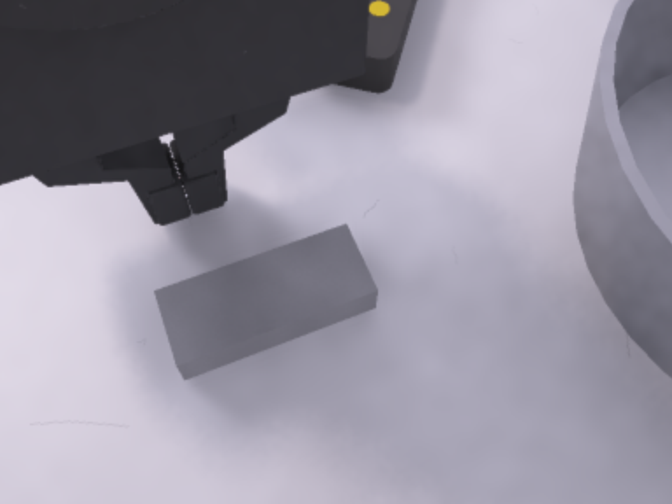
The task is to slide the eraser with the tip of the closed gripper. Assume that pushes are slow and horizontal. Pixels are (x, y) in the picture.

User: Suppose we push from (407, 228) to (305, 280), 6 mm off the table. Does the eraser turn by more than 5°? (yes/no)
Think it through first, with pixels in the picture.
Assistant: In the picture, it goes mostly left.
The center of mass is at (267, 299).
The push's line passes through the center of mass.
Pushing left, through the center of mass, slides it with almost no turn.
Answer: no
